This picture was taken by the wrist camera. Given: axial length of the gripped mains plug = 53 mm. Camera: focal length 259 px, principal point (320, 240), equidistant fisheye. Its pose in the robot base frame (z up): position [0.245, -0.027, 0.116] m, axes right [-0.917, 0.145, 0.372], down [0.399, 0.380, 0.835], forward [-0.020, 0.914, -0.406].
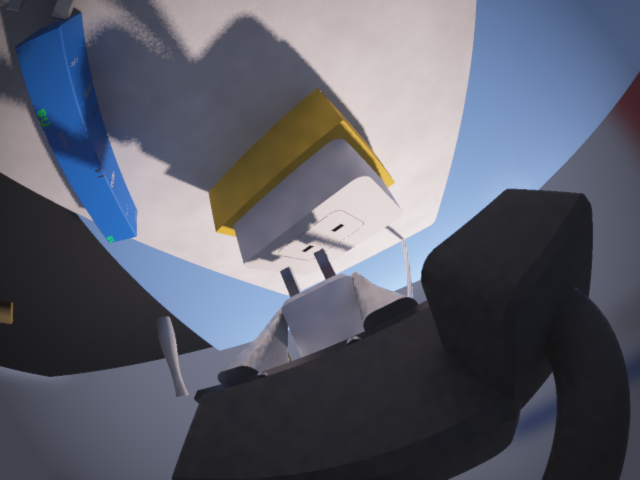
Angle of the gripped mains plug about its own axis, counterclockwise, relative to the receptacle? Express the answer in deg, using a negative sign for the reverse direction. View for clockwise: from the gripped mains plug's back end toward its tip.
-17
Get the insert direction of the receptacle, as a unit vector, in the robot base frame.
[0.00, 0.00, -1.00]
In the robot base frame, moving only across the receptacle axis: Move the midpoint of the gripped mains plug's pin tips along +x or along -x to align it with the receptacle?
-x
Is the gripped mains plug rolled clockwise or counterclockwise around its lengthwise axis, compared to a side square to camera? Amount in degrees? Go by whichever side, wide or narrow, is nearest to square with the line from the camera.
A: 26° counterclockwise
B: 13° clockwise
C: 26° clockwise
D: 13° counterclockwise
D
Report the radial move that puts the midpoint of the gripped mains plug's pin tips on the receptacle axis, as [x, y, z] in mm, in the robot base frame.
[-15.4, -4.2, 0.0]
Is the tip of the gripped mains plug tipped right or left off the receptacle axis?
Left
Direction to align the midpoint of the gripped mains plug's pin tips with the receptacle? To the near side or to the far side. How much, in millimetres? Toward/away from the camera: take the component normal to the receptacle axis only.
4.5 mm to the near side
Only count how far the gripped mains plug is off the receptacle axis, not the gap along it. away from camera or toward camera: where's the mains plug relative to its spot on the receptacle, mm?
away from camera, 4.5 mm
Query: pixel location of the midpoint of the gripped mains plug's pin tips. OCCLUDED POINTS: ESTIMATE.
(301, 260)
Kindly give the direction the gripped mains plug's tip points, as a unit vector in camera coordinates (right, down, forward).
[-0.41, -0.84, 0.36]
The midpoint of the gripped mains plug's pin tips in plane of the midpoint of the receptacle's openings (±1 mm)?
No
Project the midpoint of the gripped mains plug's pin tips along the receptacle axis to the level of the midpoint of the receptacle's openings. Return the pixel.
(298, 252)
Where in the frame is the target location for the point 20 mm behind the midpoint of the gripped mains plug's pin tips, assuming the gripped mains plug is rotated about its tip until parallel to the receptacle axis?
(314, 291)
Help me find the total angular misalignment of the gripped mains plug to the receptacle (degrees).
3
